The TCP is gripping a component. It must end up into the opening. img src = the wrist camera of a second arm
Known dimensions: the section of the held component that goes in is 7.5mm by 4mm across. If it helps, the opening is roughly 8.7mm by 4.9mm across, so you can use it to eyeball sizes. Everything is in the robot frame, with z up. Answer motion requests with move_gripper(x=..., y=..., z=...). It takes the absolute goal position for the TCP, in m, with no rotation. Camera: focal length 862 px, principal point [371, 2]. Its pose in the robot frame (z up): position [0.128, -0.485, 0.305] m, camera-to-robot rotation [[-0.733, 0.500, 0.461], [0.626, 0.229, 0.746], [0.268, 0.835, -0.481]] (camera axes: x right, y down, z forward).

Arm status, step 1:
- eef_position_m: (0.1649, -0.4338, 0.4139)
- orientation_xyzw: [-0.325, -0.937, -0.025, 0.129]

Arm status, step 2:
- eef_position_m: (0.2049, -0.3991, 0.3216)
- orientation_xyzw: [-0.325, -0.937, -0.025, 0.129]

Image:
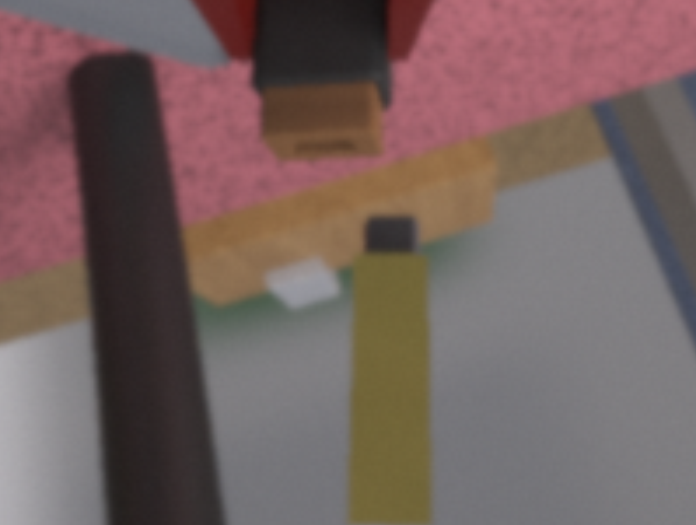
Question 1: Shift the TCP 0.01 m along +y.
move_gripper(x=0.2049, y=-0.3891, z=0.3216)
